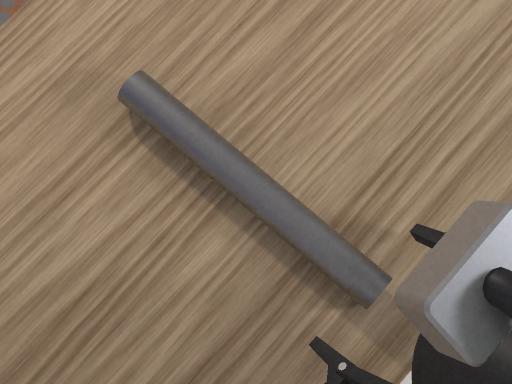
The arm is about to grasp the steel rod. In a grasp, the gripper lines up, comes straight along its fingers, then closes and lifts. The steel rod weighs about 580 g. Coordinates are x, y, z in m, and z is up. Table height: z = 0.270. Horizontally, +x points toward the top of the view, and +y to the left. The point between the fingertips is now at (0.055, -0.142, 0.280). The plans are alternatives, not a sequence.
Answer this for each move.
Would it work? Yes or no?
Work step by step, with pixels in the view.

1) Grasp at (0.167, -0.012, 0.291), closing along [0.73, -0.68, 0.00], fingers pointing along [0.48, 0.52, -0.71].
Open fingertips: (86, 135) and (182, 42)
Their height above the table: 0.021 m
Way in: clear.
The fingers overlap it by 0.007 m from their tips.
They meet a corner or a slope.
That's too steep for friction to hold.
Answer: No

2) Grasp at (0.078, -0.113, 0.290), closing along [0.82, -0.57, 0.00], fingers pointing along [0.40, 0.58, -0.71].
Open fingertips: (275, 300) and (354, 184)
Their height above the table: 0.020 m
Way in: clear.
The fingers overlap it by 0.007 m from their tips.
They meet a corner or a slope.
That's too steep for friction to hold.
Answer: No
